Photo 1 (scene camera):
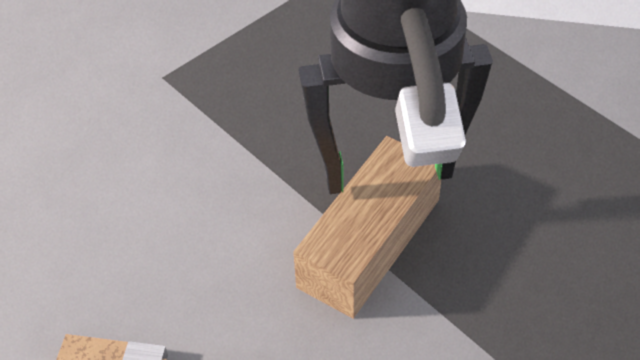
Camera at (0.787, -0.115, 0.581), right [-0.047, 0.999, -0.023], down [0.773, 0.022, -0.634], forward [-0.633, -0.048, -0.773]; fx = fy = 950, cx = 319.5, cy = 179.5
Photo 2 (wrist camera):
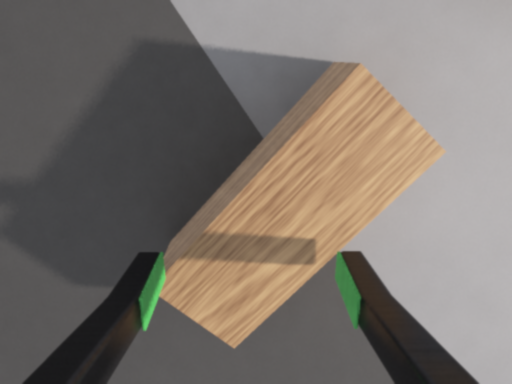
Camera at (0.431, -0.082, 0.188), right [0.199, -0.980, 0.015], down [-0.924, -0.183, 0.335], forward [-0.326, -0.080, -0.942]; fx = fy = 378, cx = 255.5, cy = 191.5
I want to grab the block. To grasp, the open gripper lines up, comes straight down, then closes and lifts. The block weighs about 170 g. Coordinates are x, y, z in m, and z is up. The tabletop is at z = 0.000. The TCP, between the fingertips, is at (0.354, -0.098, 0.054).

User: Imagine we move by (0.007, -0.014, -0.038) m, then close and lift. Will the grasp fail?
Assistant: Yes.
